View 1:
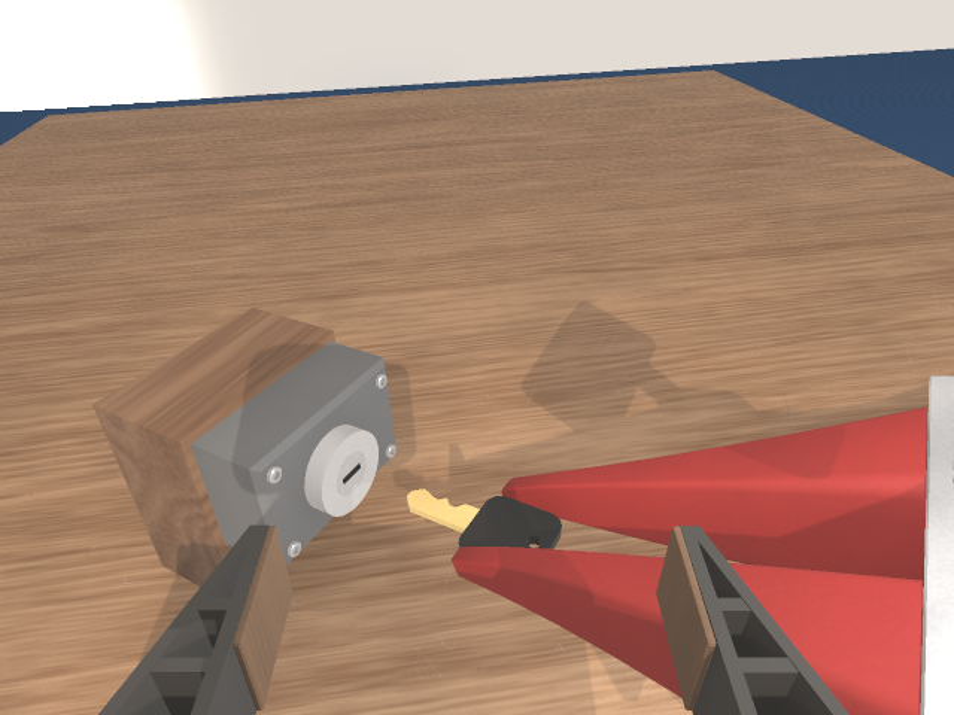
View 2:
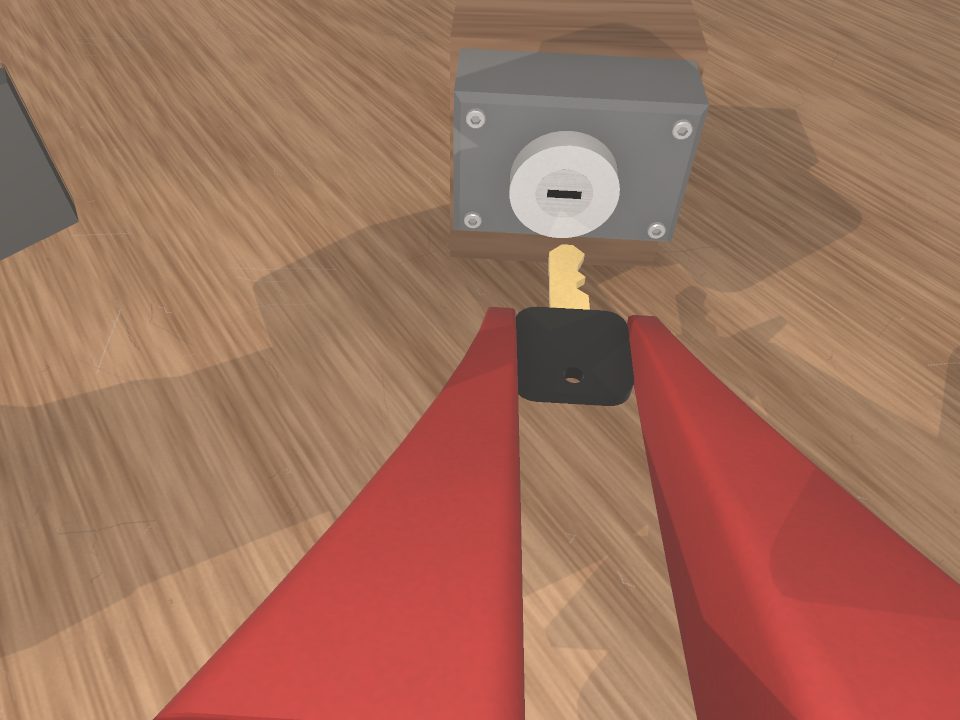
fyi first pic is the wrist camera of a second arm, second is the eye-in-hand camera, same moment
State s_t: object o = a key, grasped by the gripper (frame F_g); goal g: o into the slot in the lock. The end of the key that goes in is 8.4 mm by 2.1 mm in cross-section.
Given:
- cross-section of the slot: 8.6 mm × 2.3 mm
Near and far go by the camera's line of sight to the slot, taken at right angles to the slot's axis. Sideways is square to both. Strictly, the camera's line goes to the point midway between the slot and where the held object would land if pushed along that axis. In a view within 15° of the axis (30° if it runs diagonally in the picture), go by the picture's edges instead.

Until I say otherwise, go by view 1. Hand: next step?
It's lined up and straight, so slide it straight in.
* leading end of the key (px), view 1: (409, 496)
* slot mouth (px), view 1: (351, 473)
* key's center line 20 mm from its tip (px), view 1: (467, 519)
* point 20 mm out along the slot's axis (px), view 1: (405, 494)
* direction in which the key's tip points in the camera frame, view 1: [-0.87, -0.24, 0.43]
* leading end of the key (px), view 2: (566, 248)
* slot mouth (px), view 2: (564, 194)
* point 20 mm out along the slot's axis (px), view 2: (566, 244)
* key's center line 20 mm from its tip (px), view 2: (569, 307)
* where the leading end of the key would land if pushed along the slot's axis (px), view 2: (564, 194)
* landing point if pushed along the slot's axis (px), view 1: (351, 473)
